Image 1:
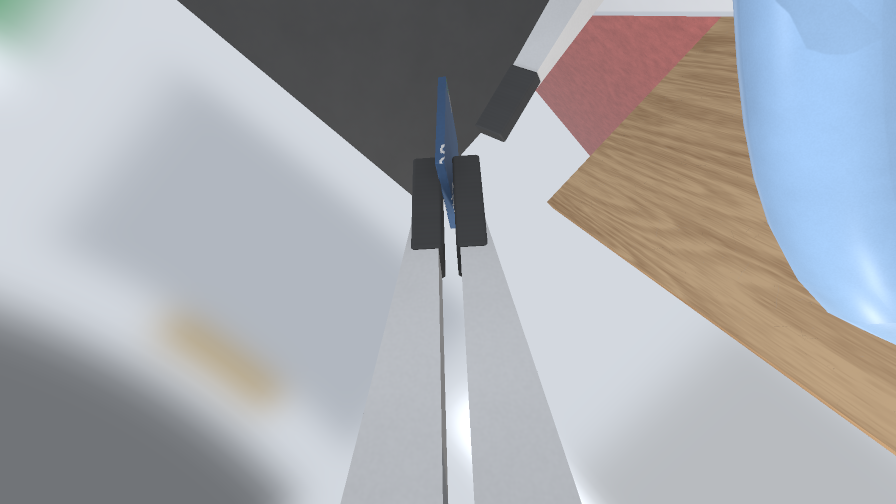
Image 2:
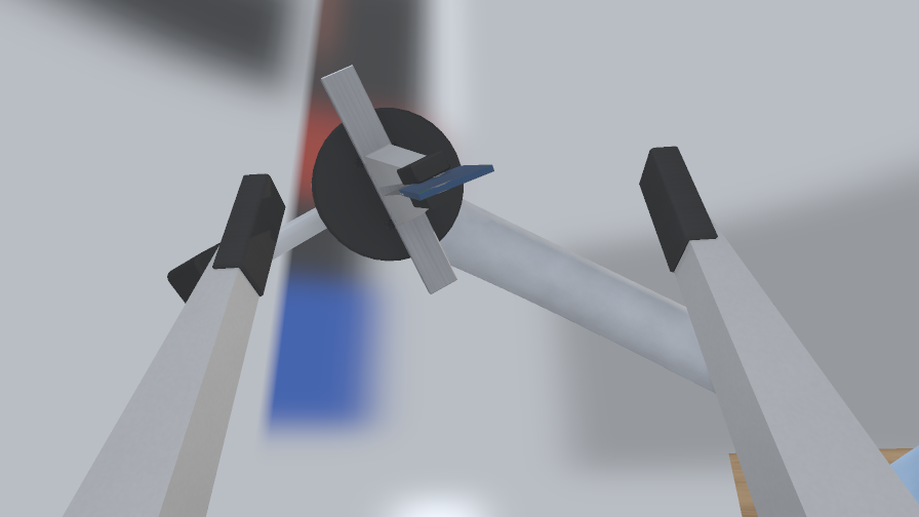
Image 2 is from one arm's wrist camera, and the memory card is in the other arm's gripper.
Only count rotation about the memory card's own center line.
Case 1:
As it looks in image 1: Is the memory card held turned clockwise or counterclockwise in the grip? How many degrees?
Counterclockwise, 5 degrees
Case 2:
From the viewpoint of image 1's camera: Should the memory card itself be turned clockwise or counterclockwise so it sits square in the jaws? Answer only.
Clockwise
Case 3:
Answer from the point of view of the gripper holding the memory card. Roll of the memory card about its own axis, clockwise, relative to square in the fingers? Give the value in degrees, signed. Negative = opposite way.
-5
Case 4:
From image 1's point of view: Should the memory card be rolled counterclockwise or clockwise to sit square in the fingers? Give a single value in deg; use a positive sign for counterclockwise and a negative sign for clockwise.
-5
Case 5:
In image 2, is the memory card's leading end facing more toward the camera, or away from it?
Toward
